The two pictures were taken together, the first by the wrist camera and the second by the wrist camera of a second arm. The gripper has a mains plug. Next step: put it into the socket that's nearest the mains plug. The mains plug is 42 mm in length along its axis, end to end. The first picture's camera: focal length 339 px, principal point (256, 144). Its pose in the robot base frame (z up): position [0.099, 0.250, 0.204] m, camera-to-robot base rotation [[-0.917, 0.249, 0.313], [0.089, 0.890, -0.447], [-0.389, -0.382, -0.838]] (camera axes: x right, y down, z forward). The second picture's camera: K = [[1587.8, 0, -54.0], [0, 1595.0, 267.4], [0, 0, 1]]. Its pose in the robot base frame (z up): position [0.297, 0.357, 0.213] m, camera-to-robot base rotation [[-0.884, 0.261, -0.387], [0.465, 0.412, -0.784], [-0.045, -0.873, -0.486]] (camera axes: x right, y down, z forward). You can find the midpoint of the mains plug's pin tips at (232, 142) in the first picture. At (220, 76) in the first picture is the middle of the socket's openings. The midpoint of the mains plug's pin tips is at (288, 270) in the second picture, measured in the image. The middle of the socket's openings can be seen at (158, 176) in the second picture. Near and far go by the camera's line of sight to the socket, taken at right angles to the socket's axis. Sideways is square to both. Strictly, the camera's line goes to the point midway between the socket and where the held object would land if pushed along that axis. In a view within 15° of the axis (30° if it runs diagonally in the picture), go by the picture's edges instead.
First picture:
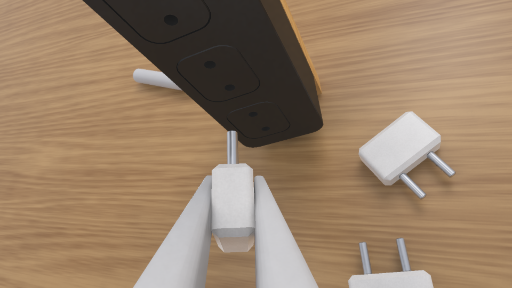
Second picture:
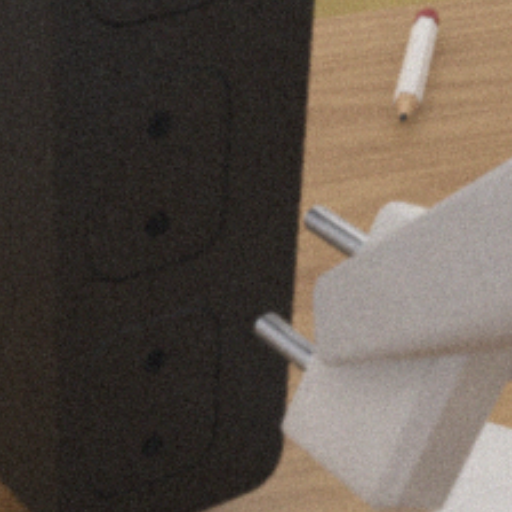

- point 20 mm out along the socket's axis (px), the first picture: (222, 114)
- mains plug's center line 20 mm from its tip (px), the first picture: (233, 188)
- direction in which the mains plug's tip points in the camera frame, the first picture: [-0.05, -0.90, 0.43]
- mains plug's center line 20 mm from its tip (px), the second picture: (369, 328)
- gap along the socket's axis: 33 mm
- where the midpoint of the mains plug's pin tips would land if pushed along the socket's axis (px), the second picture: (169, 192)
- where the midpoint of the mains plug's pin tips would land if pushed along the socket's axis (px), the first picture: (228, 79)
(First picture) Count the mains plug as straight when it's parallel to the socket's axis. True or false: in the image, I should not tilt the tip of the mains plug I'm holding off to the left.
False
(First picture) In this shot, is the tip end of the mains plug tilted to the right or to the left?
It's tilted to the right.
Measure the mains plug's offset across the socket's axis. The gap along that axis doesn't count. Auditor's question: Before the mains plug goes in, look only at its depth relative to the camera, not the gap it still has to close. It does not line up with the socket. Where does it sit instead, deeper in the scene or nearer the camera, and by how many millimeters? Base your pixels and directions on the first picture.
Deeper in the scene, 2 mm
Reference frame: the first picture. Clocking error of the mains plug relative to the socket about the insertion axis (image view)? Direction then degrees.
CW 24.6 deg
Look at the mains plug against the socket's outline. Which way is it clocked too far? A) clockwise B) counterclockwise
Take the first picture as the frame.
A
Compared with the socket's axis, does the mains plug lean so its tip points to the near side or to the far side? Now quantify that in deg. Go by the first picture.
near side, 1.3°
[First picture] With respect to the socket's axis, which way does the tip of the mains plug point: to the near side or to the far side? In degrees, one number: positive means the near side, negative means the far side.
1.3
